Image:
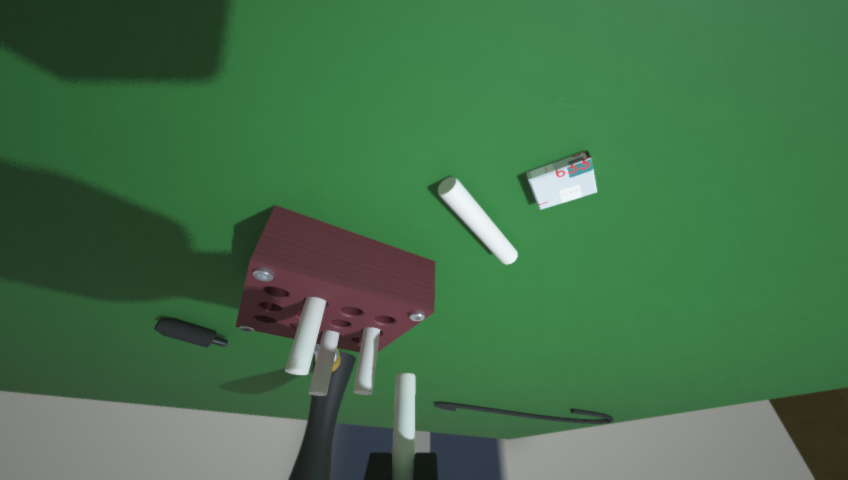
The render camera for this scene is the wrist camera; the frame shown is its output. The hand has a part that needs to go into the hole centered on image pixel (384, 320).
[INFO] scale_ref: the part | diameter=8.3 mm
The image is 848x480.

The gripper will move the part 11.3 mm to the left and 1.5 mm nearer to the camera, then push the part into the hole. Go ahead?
No. Swing the part's rear end 2.7° to the left and 6.1° nearer to the camera, pivoting on its tip. Then make that move, and guide it straight in.
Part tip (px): (405, 374)
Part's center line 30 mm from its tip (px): (403, 462)
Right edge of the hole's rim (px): (395, 321)
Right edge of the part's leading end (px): (414, 374)
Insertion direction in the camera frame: [0.04, -0.79, 0.62]
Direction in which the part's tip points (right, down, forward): [0.00, -0.85, 0.53]
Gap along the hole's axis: 22.2 mm
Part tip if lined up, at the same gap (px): (378, 371)
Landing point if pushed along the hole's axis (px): (409, 323)
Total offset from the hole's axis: 11.4 mm
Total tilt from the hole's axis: 6.6°
